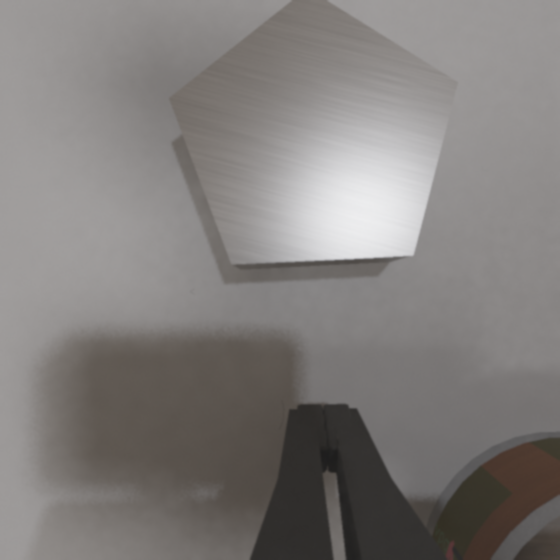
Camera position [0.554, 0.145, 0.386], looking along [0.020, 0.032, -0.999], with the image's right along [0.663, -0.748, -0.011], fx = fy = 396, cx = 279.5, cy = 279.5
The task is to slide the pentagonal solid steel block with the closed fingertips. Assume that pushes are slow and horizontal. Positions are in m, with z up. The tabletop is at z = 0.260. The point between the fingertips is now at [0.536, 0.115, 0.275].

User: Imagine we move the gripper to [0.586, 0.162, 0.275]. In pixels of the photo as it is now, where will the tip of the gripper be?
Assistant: [315, 168]

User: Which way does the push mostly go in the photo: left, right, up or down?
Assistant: up

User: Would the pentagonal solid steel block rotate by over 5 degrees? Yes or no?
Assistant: No

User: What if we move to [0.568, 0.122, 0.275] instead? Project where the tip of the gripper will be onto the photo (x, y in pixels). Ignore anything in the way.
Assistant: [379, 312]
